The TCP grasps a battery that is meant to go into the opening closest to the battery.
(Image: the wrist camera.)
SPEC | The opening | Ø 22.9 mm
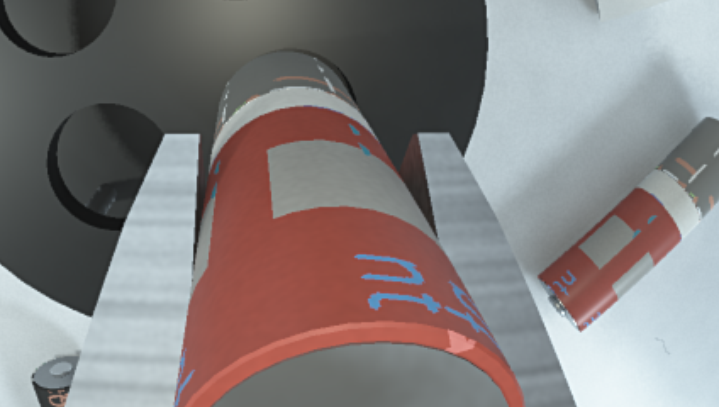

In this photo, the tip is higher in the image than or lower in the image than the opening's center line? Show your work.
Tip at (284, 116), opening at (290, 117)
Gap along the axis ≈ 5.0 mm
Pushed straight in, it lands at (282, 110)
Its miss has a component of 6.6 px up in the image
Scale that way ≈ 5.91 px/mm
Offset = 6.6 / 5.91 = 1.1 mm
Final answer: Higher

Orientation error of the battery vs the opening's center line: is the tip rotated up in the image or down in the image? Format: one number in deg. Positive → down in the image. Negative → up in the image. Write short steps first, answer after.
Tip at (284, 116)
50 mm back along its center line: (318, 288)
If it were straight, that would be at (324, 239)
The difference has a component of 49.7 px down in the image
At about 11.02 px/mm, that's 49.7 / 11.02 = 4.5 mm
Its rear end leans asin(4.5 / 50) = 5° that way, so its tip points up in the image
Final answer: -5

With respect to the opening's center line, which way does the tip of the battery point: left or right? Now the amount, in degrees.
0°

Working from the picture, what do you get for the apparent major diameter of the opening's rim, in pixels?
137 px

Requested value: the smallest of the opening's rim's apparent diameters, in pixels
133 px

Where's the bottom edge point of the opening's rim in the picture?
(288, 182)

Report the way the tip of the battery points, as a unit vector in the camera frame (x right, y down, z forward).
[0.00, -0.29, 0.96]

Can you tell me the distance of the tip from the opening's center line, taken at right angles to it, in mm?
1.7 mm

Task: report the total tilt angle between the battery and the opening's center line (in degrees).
5°
